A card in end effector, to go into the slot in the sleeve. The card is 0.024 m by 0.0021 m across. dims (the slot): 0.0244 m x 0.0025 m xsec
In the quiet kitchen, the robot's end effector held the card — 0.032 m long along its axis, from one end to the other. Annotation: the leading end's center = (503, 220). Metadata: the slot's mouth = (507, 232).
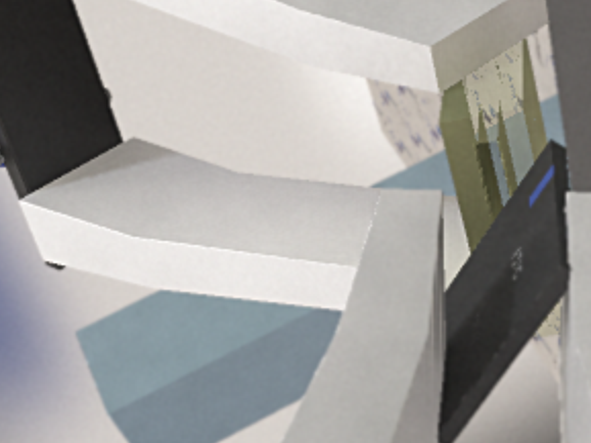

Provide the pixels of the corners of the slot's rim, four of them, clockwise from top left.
(476, 146), (497, 142), (535, 313), (516, 316)

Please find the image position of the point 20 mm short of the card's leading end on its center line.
(503, 301)

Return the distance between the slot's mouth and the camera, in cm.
15.4 cm

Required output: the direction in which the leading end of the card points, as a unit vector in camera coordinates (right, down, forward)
[0.01, -0.45, 0.89]

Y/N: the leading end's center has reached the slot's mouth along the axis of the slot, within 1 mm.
yes

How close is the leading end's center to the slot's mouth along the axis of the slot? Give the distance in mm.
1 mm

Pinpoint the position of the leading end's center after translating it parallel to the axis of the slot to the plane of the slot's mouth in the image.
(503, 217)

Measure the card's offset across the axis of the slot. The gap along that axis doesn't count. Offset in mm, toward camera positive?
2 mm

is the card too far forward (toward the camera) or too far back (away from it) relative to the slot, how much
too far forward, 2 mm

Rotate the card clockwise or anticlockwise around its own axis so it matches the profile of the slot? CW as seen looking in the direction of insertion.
anticlockwise

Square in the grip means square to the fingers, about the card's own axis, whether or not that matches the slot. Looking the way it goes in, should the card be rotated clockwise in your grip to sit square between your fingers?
No

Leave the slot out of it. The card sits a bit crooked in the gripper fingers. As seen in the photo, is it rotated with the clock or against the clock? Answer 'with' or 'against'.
with

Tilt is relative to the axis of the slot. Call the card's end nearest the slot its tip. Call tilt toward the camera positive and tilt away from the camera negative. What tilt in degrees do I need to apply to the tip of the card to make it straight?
+3°

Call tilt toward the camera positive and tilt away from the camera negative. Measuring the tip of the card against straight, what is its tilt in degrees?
-3°
